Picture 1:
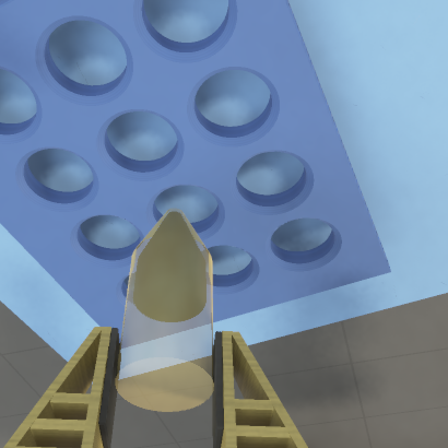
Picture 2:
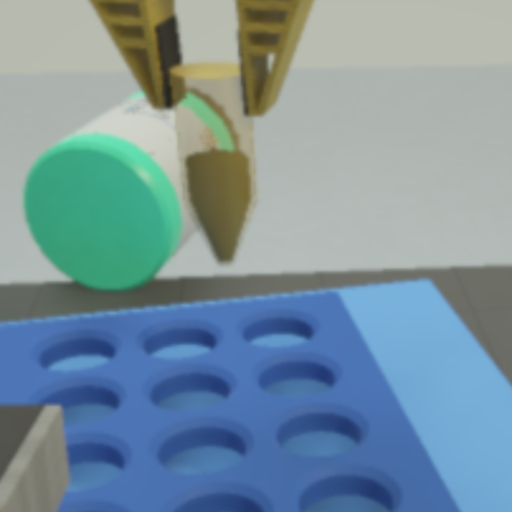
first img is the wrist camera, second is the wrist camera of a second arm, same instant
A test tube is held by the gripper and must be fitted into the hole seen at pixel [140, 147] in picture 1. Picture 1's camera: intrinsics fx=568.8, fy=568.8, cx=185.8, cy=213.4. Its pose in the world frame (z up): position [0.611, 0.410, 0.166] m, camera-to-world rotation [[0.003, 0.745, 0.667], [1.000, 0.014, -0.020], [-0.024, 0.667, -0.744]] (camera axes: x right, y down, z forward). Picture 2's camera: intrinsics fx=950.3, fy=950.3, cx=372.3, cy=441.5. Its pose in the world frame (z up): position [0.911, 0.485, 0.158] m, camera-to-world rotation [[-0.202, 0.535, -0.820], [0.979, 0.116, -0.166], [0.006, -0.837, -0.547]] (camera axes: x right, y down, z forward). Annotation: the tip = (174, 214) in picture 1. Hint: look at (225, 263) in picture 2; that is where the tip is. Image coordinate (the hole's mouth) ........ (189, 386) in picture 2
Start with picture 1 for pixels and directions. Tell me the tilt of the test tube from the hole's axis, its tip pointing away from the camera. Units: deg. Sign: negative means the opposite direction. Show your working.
If it were straight, the test tube would be seen about 42° from end-on
It's seen about 42° from end-on
Its tail end leans 42 - 42 = 0°
Answer: 0

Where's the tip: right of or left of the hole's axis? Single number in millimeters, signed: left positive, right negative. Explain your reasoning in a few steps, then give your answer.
Tip at (174, 214), hole at (140, 147)
Gap along the axis ≈ 34.0 mm
Pushed straight in, it lands at (179, 134)
Its miss has a component of 37.6 px right
Scale that way ≈ 3.53 px/mm
Offset = 37.6 / 3.53 = 10.7 mm
Answer: -10.7

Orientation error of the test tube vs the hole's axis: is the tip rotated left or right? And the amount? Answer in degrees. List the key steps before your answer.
Tip at (174, 214)
30 mm back along its center line: (168, 315)
If it were straight, that would be at (168, 316)
The difference has a component of 0.1 px left
At about 5.06 px/mm, that's 0.1 / 5.06 = 0.0 mm
Its tail end leans asin(0.0 / 30) = 0° that way
Answer: 0°

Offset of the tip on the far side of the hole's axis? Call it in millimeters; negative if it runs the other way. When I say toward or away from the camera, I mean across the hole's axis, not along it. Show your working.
Picture 1: tip at (174, 214), hole at (140, 147)
Picture 2: tip at (225, 263), hole at (189, 386)
Let g be the gap along the axis, d the offset away from picture 1's camera, and s the offset to the right in picture 1
s ≈ 10.6 mm
In picture 1 it looks 14.5 mm out along the axis: 0.58 g + 0.81 d - 0.05 s = 14.5
In picture 2 it looks 29.4 mm out along the axis: 0.87 g - 0.42 d - 0.25 s = 29.4
Solving: g = 34.0 mm, d = -5.8 mm
Answer: -5.8
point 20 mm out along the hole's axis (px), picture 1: (133, 191)
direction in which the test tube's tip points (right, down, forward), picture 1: [0.02, -0.66, 0.75]
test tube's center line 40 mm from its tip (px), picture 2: (212, 95)
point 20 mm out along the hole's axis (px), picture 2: (181, 317)
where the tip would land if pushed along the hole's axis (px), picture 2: (235, 382)
